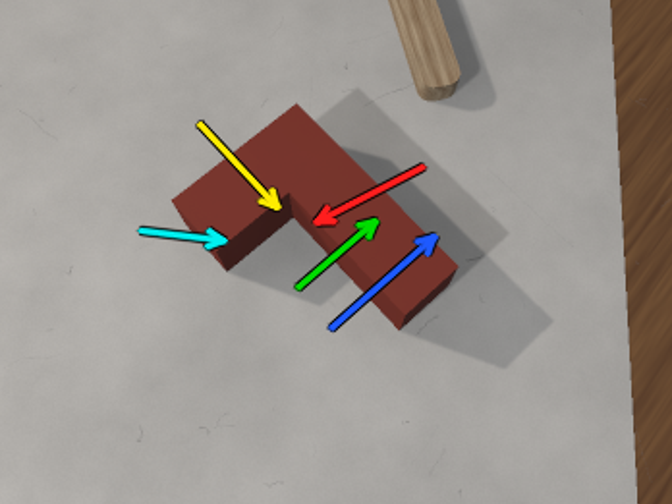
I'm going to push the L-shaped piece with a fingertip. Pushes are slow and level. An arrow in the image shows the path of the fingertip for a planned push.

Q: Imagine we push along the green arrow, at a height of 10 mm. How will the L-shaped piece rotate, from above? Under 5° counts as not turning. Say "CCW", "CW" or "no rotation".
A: CCW
